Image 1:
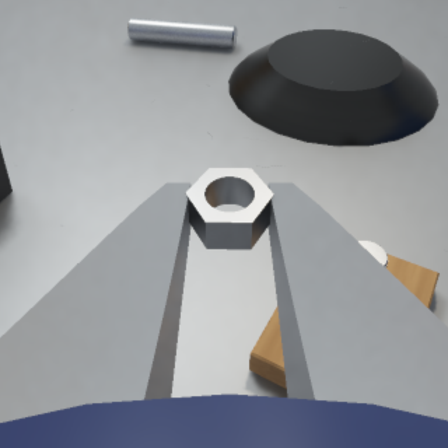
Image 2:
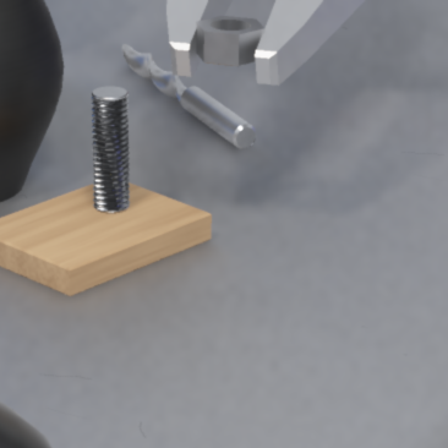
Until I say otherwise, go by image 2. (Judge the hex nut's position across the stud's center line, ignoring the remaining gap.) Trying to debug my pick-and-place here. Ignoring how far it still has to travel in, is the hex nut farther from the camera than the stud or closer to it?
Closer
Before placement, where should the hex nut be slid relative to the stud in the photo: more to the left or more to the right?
It should be slid more to the left.
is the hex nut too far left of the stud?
no
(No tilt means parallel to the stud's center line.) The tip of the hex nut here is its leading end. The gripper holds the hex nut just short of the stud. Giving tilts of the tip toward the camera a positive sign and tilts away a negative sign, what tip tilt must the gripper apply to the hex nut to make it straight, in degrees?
-3°
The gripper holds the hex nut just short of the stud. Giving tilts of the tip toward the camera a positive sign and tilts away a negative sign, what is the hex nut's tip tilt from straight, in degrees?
+3°
